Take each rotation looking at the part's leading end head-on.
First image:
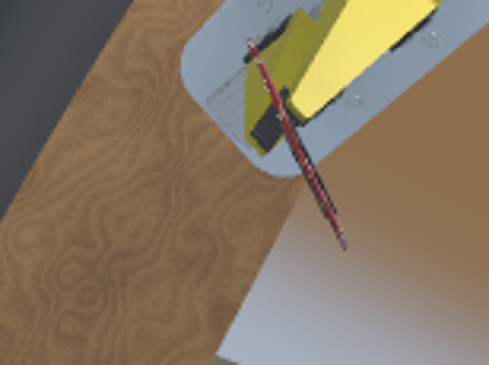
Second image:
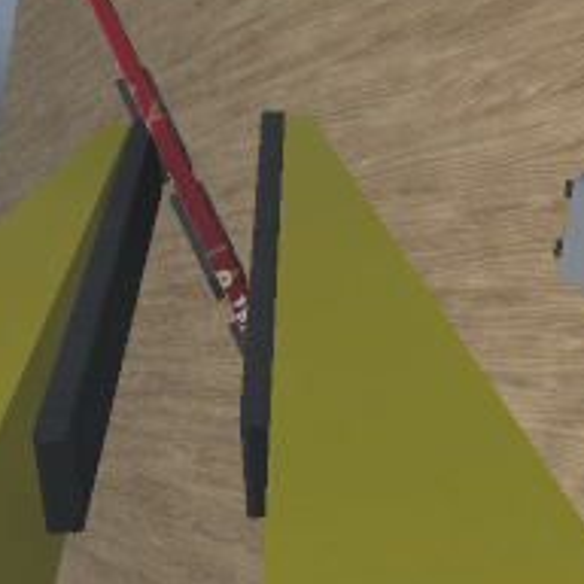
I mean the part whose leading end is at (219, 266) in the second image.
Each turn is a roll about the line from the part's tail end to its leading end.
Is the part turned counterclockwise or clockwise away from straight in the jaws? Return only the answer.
Clockwise
